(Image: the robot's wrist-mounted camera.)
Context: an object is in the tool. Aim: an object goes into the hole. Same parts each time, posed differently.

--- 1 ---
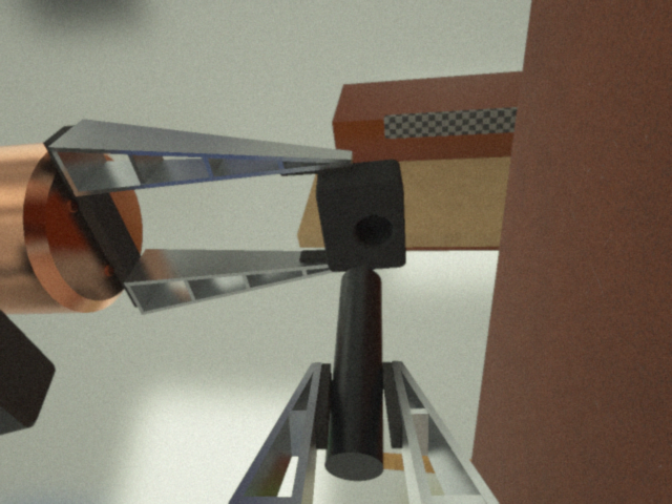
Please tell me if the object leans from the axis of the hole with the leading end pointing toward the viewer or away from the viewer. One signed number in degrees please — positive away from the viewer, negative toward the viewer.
0
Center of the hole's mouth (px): (374, 232)
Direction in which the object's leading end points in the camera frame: [0.08, -0.63, 0.78]

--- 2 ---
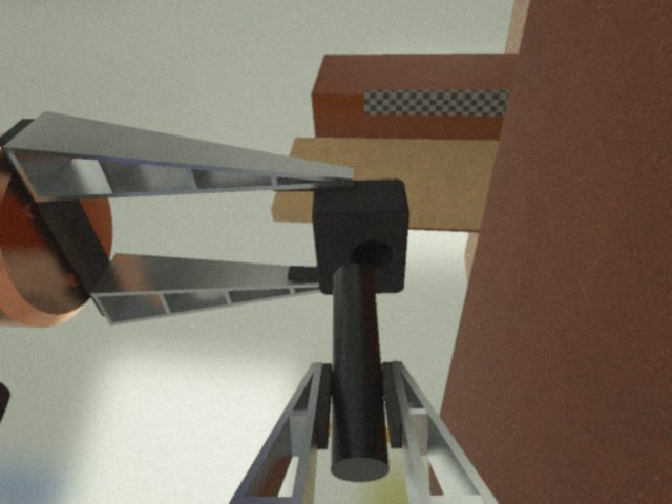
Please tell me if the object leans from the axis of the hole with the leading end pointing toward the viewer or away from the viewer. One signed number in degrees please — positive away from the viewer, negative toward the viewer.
0
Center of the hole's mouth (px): (372, 257)
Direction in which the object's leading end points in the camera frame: [0.01, -0.67, 0.74]
